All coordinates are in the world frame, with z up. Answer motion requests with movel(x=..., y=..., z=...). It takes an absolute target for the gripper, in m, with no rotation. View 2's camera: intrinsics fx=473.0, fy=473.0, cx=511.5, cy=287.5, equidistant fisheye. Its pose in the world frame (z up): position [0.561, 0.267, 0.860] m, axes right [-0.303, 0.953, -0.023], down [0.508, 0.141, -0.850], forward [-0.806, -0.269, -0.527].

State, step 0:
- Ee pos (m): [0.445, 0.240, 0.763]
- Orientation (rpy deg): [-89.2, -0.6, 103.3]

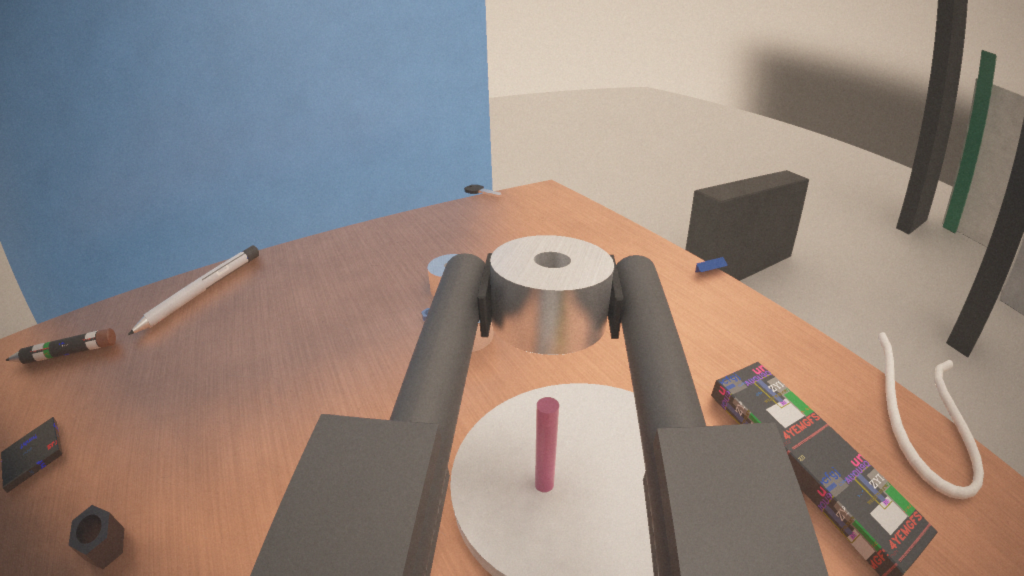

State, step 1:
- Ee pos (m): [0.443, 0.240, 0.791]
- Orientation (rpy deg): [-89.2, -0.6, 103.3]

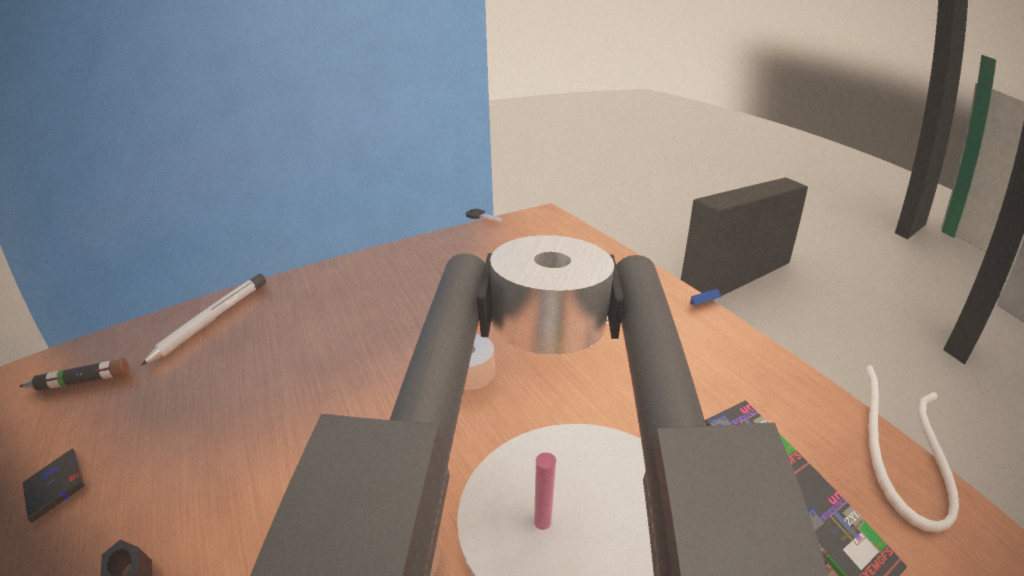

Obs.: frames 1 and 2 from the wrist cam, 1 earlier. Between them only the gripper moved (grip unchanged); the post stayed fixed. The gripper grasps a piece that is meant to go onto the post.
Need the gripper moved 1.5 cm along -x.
movel(x=0.428, y=0.240, z=0.791)

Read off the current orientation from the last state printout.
[-89.2, -0.6, 103.3]

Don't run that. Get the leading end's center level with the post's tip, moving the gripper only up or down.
movel(x=0.443, y=0.240, z=0.726)

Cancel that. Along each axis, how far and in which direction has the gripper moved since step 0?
[-0.002, 0.000, 0.028]
